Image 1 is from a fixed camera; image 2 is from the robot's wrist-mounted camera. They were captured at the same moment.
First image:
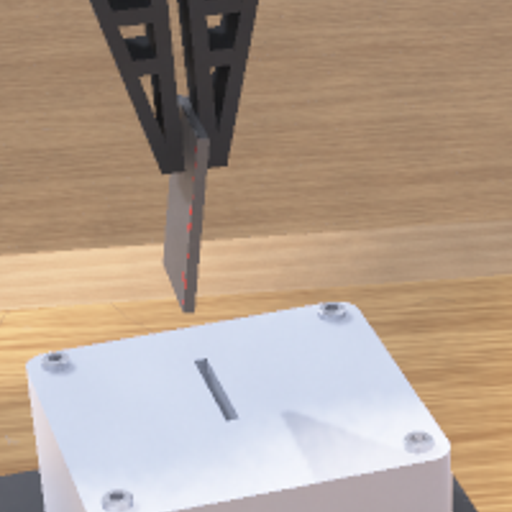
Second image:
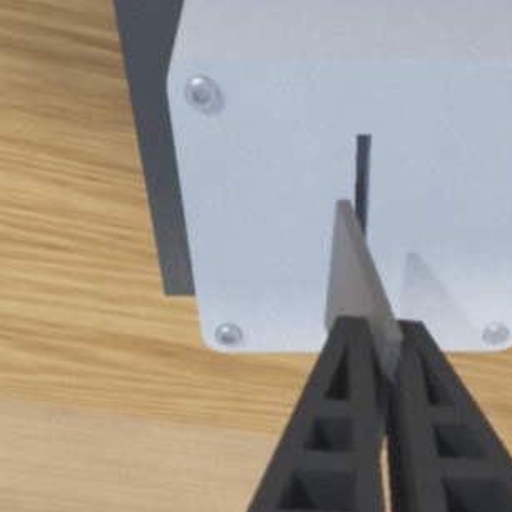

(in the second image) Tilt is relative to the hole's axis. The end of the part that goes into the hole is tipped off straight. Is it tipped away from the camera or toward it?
away

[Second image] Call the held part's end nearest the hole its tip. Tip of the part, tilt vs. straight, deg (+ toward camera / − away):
-3°

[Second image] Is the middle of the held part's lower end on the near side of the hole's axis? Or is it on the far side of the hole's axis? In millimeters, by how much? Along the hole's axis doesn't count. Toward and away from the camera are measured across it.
near side, 2.0 mm

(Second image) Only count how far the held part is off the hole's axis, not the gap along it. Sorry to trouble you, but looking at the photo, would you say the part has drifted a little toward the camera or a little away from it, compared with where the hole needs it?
toward

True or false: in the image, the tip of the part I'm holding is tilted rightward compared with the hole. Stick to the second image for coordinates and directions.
False

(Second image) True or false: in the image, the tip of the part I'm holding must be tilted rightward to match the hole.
True

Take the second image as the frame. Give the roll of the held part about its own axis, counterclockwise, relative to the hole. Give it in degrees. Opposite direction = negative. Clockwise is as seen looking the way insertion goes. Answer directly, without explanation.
-5

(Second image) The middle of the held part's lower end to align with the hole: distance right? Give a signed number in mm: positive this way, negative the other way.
4.8

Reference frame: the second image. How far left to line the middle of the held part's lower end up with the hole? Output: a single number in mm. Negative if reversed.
-4.8

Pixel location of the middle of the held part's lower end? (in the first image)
[178, 288]

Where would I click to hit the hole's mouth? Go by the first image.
[216, 389]

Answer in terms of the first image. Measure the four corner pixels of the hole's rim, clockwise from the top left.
[193, 360], [206, 358], [239, 418], [226, 421]

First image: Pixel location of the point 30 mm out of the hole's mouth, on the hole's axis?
[203, 240]

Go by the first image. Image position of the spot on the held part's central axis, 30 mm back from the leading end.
[191, 127]

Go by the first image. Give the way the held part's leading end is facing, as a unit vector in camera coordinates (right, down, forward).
[-0.11, 0.88, 0.46]

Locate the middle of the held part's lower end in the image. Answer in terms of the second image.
[335, 264]

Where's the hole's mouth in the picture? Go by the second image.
[361, 195]

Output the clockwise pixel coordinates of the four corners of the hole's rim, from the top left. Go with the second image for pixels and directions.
[356, 134], [371, 134], [366, 250], [353, 250]

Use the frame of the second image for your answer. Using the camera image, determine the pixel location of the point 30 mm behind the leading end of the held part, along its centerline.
[379, 397]

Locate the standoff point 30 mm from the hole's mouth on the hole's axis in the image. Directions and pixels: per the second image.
[369, 313]

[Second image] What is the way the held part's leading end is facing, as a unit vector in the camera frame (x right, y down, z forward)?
[-0.19, -0.68, 0.71]

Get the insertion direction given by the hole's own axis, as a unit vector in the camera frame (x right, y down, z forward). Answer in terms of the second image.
[-0.01, -0.73, 0.68]

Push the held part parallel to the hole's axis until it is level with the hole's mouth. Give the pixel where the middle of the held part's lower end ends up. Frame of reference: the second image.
[333, 187]

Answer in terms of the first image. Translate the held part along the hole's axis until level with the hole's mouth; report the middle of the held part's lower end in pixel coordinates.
[187, 389]
